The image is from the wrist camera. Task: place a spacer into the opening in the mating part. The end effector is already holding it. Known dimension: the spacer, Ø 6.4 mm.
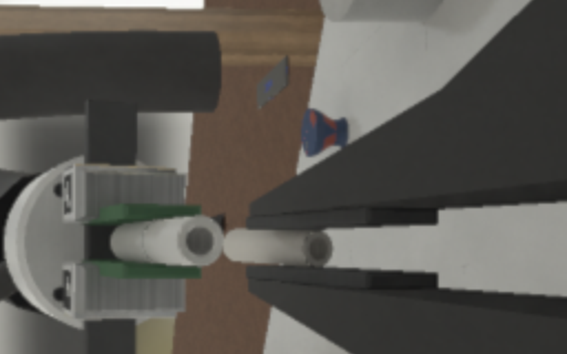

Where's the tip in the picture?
[236, 245]
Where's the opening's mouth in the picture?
[201, 241]
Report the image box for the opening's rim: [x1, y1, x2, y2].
[187, 226, 214, 255]
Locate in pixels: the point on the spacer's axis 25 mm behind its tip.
[315, 248]
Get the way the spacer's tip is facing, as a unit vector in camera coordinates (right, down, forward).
[-0.44, -0.02, 0.90]
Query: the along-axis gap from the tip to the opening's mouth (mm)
22 mm
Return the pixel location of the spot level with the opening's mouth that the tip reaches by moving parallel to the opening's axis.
[198, 245]
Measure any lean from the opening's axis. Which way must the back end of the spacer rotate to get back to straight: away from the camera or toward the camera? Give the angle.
Toward the camera, 8.3°
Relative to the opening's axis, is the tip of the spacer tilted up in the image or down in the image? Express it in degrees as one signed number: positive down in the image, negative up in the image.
-1.5
